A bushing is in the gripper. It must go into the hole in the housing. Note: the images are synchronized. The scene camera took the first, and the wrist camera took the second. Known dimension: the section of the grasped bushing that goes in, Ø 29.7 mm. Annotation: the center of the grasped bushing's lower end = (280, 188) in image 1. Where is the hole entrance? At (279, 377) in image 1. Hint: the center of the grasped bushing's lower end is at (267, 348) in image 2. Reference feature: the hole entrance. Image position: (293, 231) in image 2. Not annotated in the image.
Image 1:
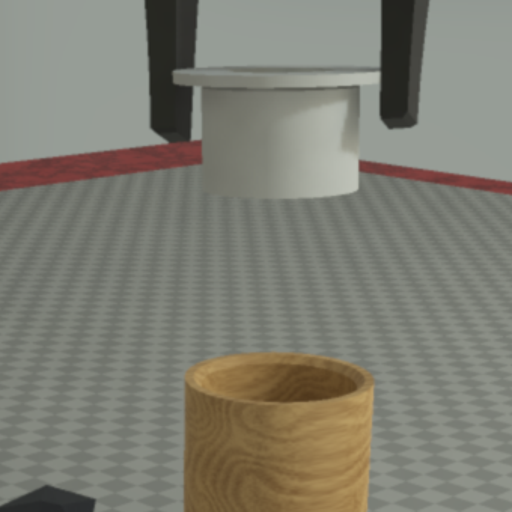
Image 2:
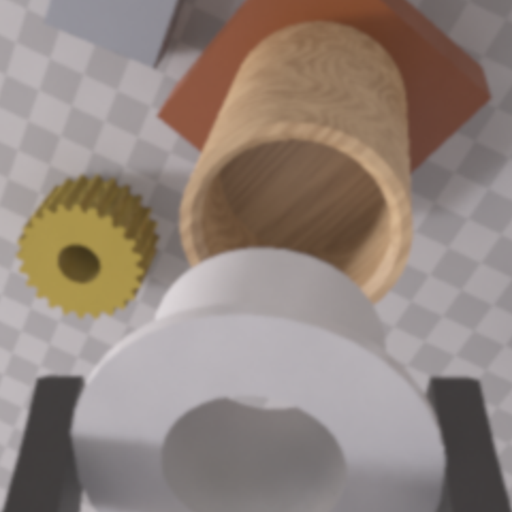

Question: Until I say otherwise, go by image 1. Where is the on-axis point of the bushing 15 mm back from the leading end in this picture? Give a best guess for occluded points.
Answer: (280, 107)
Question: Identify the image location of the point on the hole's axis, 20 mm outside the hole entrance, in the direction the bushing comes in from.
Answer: (282, 279)
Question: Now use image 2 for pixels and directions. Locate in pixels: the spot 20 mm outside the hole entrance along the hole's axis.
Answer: (281, 294)
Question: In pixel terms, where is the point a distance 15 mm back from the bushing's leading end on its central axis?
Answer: (257, 427)
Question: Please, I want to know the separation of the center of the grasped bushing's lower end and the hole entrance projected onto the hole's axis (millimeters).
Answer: 38.1
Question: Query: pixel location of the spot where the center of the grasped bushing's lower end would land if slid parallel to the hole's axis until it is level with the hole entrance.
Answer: (293, 215)
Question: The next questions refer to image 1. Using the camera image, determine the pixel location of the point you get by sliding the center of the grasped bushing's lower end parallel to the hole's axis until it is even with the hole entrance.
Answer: (274, 381)
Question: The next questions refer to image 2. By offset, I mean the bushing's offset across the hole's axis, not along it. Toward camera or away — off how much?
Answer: 3.0 mm toward the camera.
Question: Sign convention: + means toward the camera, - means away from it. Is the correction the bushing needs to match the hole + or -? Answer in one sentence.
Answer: The correction is -.
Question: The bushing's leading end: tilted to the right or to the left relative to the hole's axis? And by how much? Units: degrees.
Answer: 2.4° left
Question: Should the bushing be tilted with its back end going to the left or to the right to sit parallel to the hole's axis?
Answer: left
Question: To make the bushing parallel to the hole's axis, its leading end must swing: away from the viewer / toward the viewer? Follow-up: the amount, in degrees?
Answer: 1.3° away
